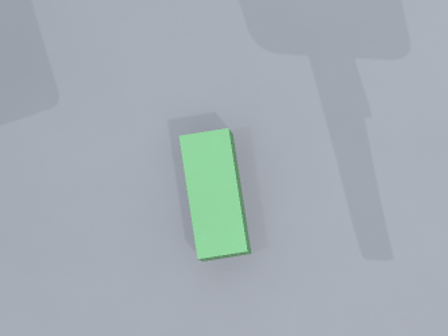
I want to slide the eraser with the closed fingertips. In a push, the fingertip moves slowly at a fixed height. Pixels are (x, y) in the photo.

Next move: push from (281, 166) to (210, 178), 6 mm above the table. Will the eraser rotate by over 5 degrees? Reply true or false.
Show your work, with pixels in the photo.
In the photo, it goes mostly left.
The center of mass is at (215, 195).
The push's line passes above the center of mass.
Pushing left, above the center of mass, turns it counterclockwise.
Answer: true
